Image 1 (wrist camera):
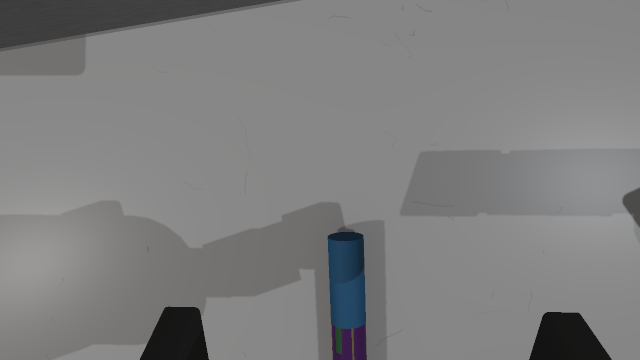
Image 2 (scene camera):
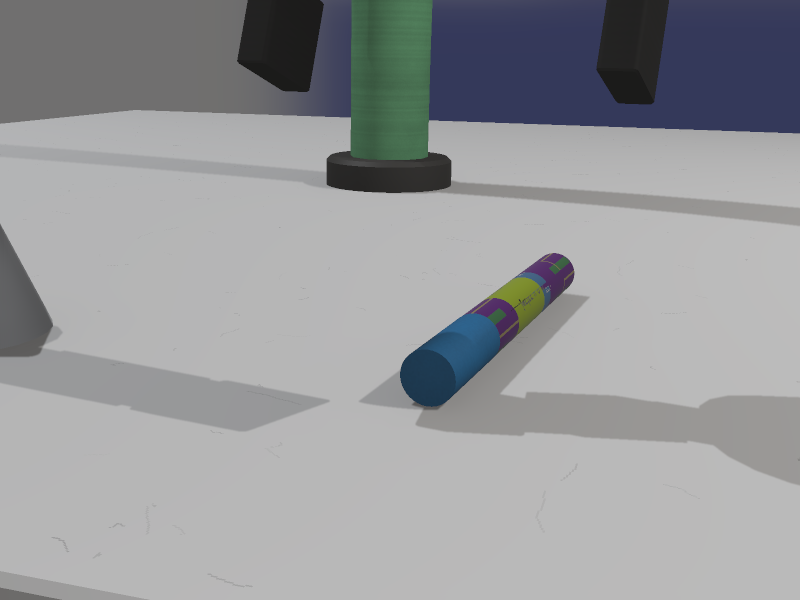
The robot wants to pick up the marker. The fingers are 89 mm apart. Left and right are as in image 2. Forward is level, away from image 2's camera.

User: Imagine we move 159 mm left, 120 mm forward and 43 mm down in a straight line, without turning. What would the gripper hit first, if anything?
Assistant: Nothing
